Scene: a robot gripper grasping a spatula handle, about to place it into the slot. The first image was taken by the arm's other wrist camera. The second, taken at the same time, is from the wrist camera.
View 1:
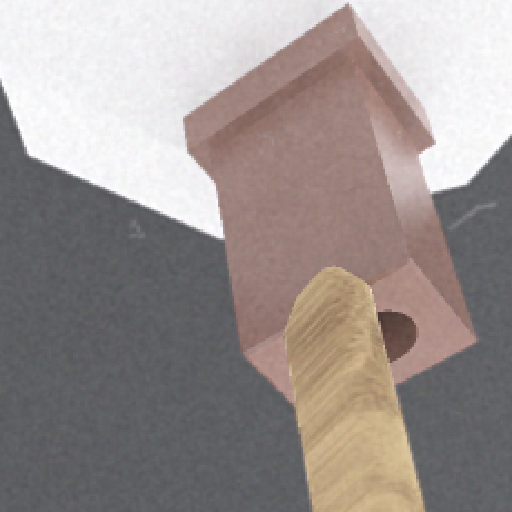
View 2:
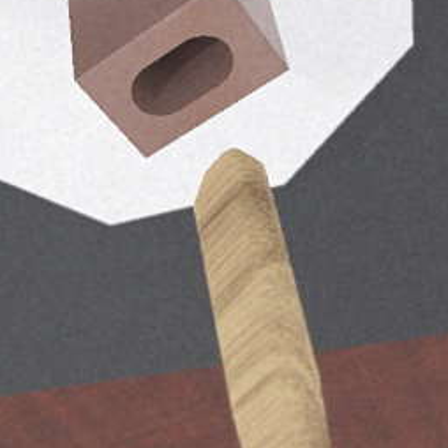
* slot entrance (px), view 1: [360, 350]
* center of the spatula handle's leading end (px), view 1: [321, 290]
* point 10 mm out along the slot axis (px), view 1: [376, 418]
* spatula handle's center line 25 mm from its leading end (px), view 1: [359, 476]
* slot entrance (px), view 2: [181, 77]
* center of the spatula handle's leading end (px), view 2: [224, 167]
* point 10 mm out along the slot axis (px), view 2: [191, 131]
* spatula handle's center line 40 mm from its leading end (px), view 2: [283, 436]
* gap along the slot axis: 3 mm
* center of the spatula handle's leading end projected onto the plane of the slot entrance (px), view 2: [221, 152]
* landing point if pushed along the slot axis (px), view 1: [317, 270]

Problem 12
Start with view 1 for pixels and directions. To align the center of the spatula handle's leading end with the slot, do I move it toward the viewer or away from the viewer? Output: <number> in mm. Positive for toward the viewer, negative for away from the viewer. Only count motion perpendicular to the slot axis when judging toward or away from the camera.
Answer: -12

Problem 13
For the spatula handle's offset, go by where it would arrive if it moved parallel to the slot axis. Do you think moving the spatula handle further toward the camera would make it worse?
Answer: Yes

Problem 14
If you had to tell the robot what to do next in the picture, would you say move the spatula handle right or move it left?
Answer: I'd say move it right.

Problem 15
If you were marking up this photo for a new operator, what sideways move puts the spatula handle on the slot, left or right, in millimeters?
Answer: Right, 2 mm

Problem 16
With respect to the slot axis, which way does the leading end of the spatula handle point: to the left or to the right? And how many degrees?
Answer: right, 0.6 degrees

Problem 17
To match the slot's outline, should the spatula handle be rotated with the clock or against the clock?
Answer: with

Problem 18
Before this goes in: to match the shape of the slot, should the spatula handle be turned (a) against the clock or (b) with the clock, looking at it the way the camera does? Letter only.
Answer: b

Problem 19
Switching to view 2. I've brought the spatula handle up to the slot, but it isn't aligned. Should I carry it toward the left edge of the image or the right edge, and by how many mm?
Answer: The left edge, 3 mm

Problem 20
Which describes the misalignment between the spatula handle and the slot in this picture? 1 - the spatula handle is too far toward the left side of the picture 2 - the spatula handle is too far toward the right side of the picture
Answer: 2
